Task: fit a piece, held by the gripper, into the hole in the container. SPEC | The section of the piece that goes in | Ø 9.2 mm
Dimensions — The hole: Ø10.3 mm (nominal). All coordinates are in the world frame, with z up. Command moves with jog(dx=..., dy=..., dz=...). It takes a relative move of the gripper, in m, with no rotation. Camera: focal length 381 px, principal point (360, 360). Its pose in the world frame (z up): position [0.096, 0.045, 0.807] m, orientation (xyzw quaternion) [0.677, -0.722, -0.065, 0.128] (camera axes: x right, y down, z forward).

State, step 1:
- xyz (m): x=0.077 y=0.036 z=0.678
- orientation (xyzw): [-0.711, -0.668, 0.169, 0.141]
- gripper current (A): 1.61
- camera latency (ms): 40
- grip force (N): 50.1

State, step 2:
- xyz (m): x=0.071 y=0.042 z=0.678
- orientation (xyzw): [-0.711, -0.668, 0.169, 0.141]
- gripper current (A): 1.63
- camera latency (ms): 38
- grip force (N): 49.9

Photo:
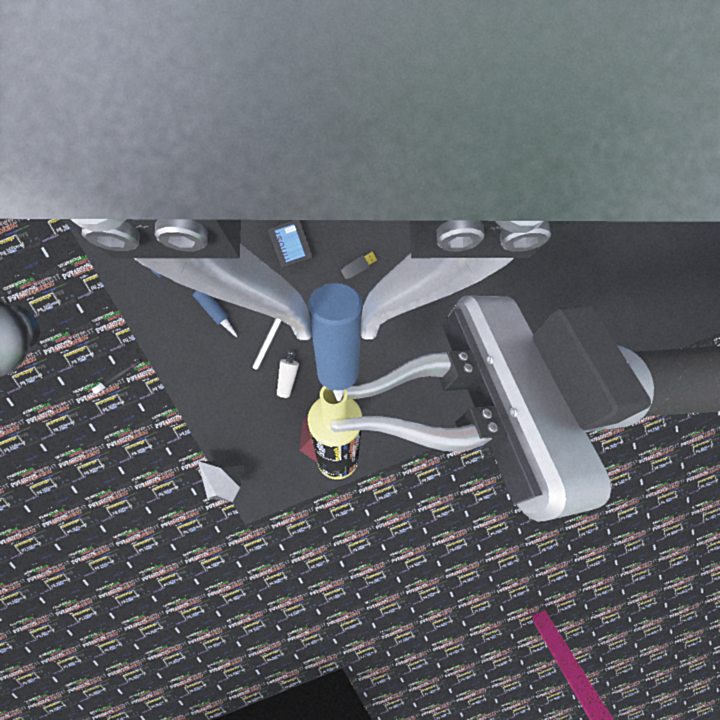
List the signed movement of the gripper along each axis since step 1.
x=-0.006 y=0.006 z=0.000
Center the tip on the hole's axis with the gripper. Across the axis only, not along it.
jog(dx=0.002, dy=0.002, dz=-0.002)
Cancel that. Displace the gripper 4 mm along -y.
jog(dx=0.000, dy=-0.004, dz=0.000)
